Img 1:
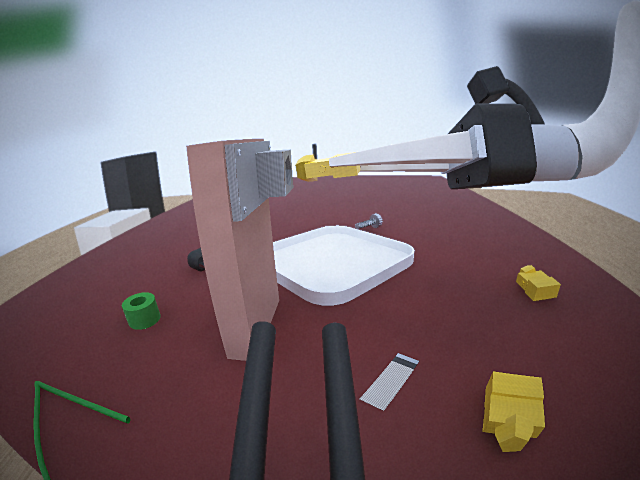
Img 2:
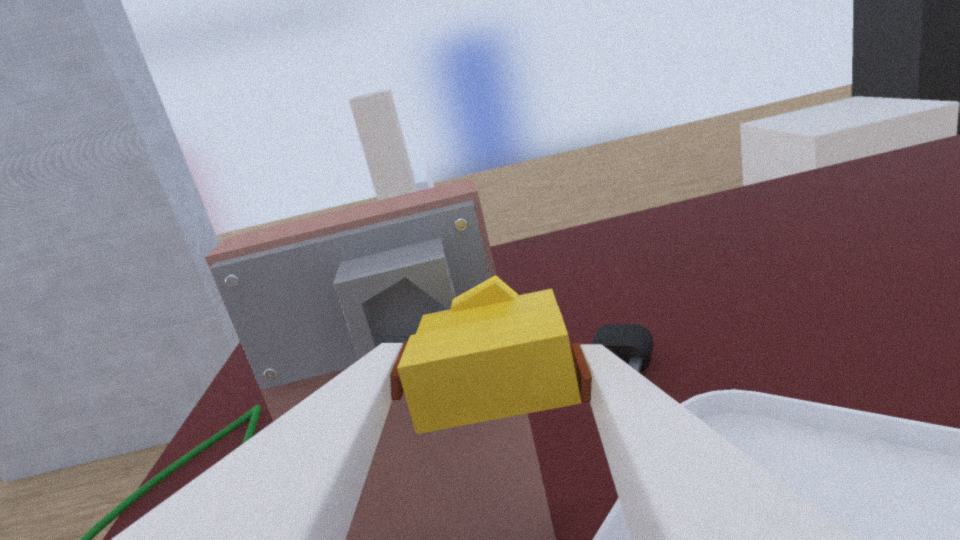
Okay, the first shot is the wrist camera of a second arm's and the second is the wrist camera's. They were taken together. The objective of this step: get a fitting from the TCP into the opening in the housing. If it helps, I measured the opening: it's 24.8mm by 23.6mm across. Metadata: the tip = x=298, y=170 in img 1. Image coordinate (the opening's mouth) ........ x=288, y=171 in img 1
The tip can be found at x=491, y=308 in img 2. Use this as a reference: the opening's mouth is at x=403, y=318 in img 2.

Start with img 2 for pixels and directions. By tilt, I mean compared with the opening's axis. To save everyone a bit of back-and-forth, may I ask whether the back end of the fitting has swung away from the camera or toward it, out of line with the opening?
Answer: Toward
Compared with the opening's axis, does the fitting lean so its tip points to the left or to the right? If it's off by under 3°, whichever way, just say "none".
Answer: right
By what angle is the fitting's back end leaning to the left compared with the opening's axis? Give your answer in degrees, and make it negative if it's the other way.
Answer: +7.7
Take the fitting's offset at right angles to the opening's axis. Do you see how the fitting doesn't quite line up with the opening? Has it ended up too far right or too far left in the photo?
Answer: It's ended up too far right.
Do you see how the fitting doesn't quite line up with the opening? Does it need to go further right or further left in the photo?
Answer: It needs to go further left.
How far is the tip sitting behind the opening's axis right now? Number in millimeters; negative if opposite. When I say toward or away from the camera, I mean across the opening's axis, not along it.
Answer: -0.3
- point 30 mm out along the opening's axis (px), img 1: x=328, y=169
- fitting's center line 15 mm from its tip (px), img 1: x=316, y=167
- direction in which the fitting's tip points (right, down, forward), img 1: [-0.96, 0.07, 0.28]
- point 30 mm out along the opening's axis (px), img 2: x=401, y=367
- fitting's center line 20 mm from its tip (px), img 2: x=490, y=333
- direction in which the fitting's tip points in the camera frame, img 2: [0.03, -0.26, 0.97]
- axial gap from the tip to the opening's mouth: 3.5 mm
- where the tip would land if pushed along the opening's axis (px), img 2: x=489, y=303
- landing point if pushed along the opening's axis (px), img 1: x=294, y=170
